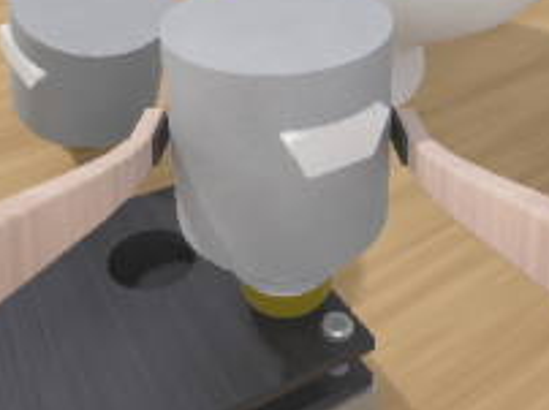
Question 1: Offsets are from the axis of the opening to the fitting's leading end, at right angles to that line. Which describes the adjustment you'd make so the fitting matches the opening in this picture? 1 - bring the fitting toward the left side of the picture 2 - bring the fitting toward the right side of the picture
1
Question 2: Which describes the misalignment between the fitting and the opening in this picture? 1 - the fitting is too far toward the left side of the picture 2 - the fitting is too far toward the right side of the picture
2
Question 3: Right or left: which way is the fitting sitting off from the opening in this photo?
right
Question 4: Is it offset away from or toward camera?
Toward
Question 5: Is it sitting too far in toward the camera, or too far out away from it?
Too far in toward the camera
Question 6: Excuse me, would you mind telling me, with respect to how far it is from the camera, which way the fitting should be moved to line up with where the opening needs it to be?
Farther from the camera
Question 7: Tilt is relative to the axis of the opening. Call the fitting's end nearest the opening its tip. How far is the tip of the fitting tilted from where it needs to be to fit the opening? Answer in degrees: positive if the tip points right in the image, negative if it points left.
+2°
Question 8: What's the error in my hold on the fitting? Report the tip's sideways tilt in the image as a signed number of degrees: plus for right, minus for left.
2°
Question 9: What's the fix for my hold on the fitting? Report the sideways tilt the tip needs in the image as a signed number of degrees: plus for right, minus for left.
-2°
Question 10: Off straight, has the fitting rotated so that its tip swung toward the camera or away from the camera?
Away from the camera
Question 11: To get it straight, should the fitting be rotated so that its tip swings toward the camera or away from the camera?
Toward the camera
